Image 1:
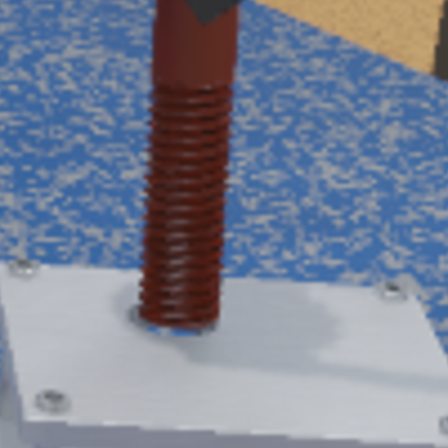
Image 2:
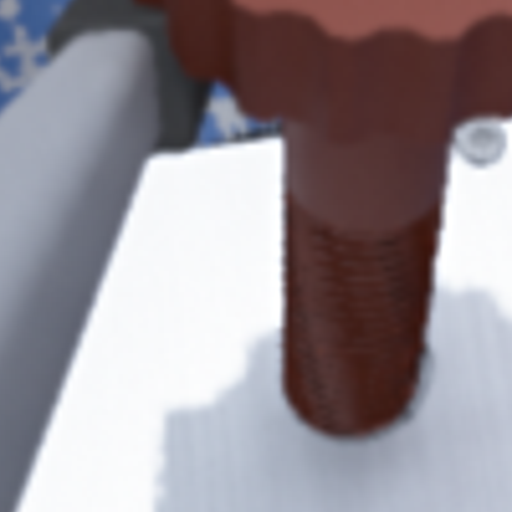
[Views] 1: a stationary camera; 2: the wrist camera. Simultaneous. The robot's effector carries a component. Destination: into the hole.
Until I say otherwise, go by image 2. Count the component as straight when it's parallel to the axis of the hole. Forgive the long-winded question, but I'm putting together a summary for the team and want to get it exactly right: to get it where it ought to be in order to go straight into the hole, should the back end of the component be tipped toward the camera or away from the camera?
Toward
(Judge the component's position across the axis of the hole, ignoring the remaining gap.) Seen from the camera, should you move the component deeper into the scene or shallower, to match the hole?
Deeper
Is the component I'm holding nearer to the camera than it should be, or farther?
It's nearer than it should be.
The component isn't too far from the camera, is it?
No, it isn't.
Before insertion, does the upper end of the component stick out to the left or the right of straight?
right
